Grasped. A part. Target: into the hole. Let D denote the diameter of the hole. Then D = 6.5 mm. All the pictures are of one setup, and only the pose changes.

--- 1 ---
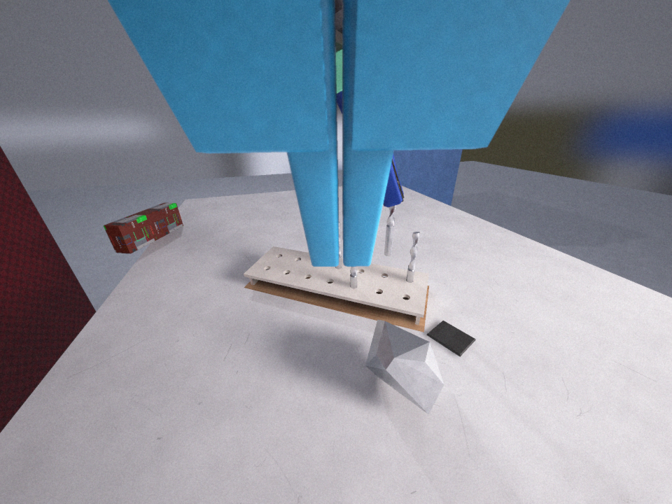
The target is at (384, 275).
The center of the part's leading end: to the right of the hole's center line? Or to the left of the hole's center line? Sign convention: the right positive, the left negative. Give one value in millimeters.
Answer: 1.4
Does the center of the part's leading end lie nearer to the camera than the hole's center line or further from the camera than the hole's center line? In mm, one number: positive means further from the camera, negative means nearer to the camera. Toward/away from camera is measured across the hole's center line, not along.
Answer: -2.0
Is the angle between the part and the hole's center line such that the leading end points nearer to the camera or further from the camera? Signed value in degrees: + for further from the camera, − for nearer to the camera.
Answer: 2.0
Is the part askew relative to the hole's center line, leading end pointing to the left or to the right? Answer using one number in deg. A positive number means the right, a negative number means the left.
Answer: -0.7
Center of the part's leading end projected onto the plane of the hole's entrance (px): (386, 277)
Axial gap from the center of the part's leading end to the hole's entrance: 24.7 mm

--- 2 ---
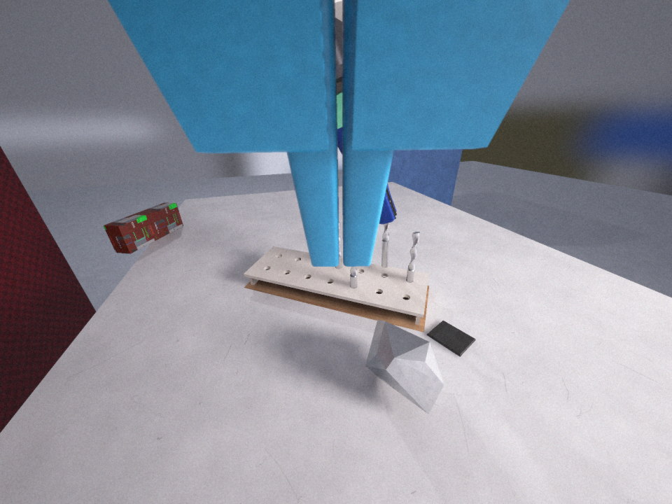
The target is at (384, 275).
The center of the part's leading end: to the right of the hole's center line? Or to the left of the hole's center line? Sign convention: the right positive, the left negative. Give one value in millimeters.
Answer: -0.4
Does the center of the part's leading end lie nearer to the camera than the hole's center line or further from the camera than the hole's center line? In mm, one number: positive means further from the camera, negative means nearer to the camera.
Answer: 7.0
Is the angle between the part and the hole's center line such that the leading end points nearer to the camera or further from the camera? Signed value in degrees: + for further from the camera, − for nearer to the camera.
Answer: 0.8
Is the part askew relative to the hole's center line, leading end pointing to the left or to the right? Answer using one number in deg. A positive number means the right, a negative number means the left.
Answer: 1.6
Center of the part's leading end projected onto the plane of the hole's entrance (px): (384, 271)
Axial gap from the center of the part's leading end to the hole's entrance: 5.5 mm

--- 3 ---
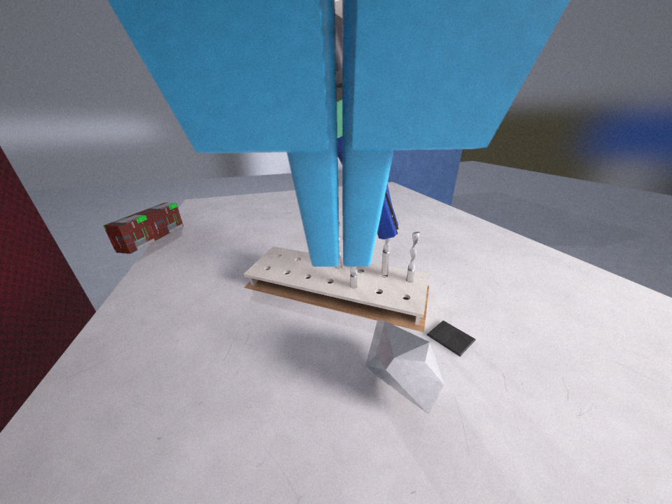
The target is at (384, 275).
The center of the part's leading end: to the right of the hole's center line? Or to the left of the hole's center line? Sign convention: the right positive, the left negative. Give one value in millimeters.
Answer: 0.1
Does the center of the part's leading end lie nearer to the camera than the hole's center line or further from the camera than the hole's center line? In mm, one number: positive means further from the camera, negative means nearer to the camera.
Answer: 0.1
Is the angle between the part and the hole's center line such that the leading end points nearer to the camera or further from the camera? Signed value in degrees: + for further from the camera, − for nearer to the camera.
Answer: 11.9
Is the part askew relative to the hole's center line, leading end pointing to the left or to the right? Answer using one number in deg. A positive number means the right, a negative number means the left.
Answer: 0.2
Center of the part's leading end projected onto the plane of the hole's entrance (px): (384, 275)
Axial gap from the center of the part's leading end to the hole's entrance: 2.9 mm

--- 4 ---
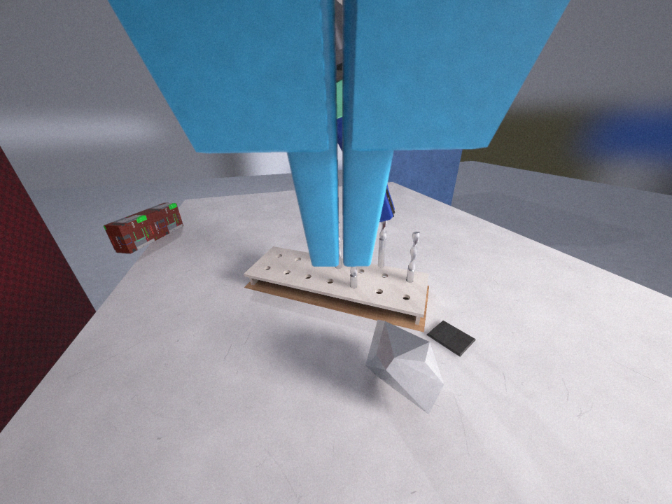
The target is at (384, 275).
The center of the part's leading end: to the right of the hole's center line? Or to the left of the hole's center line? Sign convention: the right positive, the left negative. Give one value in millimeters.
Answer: -3.6
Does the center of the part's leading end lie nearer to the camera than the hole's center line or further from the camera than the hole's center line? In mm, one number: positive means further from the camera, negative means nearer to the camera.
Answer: 0.5
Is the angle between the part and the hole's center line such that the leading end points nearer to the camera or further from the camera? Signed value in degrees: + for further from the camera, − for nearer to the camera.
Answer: 0.0
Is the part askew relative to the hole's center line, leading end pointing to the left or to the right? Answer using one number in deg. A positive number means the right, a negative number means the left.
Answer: 0.0
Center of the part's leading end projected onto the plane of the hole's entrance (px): (380, 274)
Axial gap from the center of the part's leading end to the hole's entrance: 10.1 mm

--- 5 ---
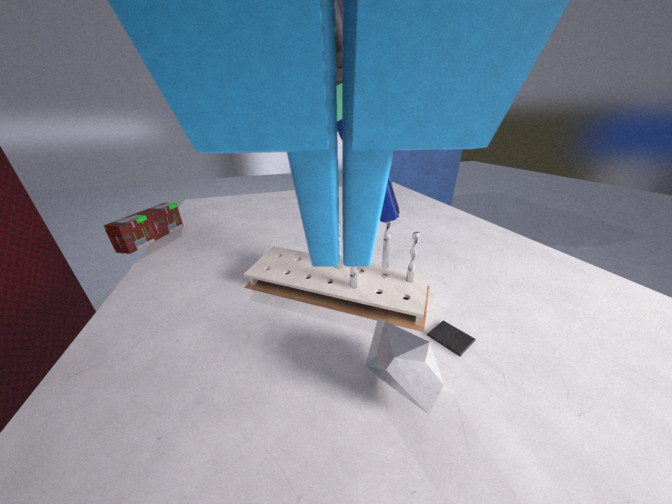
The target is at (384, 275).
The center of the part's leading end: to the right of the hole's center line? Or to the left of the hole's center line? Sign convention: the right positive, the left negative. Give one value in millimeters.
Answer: 0.0
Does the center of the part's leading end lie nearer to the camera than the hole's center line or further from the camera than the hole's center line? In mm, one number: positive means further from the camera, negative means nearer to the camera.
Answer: 0.0
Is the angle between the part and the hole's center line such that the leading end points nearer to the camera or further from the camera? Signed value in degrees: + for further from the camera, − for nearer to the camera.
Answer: 0.0
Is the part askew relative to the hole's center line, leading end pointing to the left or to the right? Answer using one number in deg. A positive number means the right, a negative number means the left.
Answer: 0.0
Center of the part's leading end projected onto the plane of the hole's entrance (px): (384, 275)
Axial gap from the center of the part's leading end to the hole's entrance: 10.2 mm

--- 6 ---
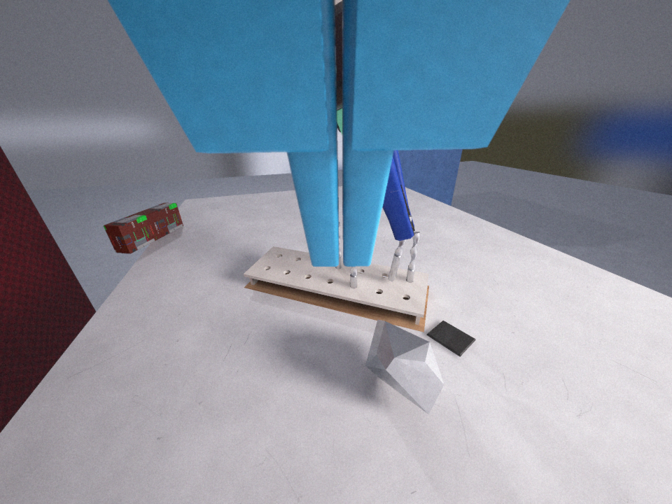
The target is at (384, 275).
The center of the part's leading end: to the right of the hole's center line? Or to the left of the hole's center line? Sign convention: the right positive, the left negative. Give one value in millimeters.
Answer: 6.1
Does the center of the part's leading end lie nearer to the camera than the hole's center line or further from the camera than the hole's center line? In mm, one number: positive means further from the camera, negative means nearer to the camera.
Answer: -8.6
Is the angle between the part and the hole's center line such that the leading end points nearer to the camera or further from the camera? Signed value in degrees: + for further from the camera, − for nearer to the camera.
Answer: 4.5
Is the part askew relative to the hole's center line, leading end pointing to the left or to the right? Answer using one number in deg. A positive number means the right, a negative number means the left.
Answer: -7.0
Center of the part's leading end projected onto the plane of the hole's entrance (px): (390, 282)
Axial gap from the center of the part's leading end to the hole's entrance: 3.1 mm

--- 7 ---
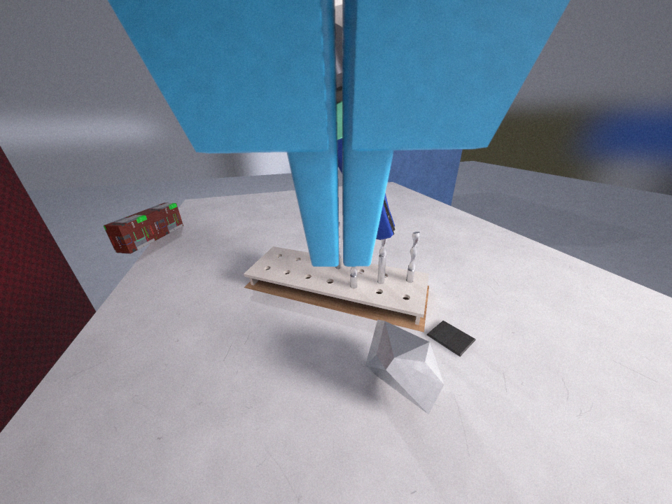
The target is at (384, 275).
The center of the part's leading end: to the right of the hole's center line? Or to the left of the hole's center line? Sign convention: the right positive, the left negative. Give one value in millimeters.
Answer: -2.8
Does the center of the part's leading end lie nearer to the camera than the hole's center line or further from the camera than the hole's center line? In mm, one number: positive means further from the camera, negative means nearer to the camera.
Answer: -10.4
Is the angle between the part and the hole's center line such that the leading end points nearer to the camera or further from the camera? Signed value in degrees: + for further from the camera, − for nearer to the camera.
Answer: -0.8
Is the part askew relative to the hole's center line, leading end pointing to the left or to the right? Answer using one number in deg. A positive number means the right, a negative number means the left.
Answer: -0.1
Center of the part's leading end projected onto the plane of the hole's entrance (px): (380, 282)
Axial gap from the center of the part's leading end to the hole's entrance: 0.2 mm

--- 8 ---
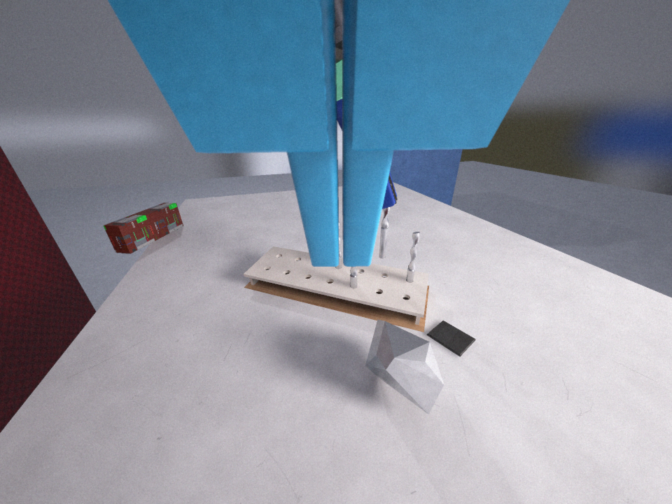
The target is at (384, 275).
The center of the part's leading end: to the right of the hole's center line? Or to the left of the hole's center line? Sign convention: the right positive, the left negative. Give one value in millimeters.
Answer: -2.8
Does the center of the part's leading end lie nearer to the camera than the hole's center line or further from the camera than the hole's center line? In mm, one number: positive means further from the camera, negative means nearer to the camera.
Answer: 0.4
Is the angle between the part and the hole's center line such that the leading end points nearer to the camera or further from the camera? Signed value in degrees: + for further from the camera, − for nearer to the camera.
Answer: -3.6
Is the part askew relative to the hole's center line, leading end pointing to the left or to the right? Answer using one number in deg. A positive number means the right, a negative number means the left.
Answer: -0.3
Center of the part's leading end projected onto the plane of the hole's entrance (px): (381, 275)
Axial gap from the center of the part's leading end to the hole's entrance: 19.9 mm
